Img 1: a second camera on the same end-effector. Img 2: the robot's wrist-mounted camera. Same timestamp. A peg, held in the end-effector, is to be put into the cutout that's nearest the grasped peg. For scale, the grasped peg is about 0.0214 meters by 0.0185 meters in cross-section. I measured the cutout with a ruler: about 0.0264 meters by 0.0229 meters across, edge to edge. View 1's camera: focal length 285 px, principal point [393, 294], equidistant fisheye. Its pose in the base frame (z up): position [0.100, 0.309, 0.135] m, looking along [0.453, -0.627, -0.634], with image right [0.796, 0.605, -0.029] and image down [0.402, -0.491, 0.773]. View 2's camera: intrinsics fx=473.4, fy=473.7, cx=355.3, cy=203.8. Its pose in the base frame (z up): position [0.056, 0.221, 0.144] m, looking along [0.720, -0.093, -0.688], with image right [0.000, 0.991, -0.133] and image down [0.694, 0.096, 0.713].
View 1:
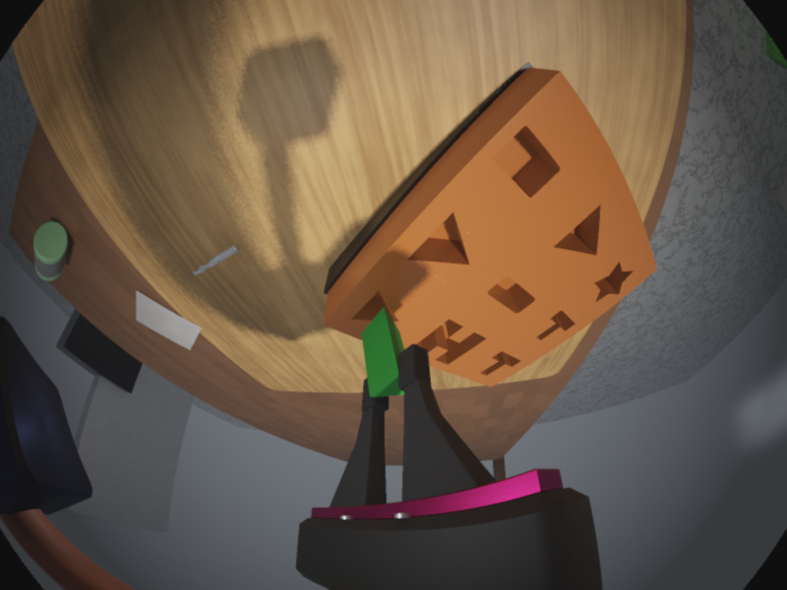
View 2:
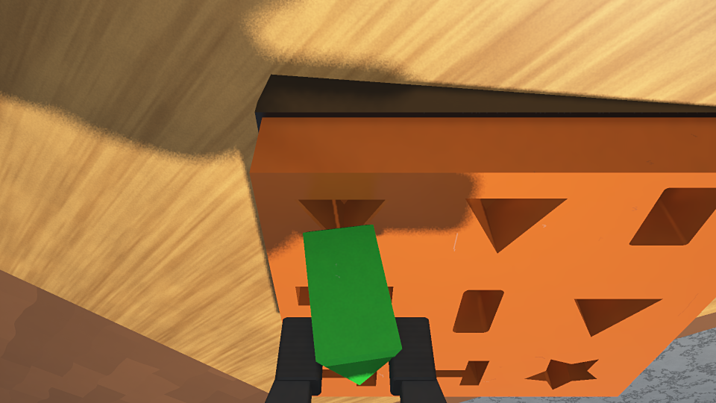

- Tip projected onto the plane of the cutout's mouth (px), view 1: [381, 316]
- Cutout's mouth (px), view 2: [342, 218]
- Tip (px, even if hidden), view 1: [381, 322]
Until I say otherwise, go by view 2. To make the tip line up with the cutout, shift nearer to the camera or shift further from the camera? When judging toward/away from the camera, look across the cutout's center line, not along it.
Nearer
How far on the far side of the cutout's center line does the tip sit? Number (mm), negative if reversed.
4.1
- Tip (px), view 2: [338, 238]
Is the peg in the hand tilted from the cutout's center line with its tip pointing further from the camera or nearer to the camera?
Nearer
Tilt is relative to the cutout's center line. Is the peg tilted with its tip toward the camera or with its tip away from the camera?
It's tilted 2° with its tip toward the camera.
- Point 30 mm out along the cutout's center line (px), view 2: [340, 301]
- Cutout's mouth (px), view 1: [376, 312]
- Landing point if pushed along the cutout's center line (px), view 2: [338, 227]
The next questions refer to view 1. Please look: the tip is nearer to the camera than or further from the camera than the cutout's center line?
Further
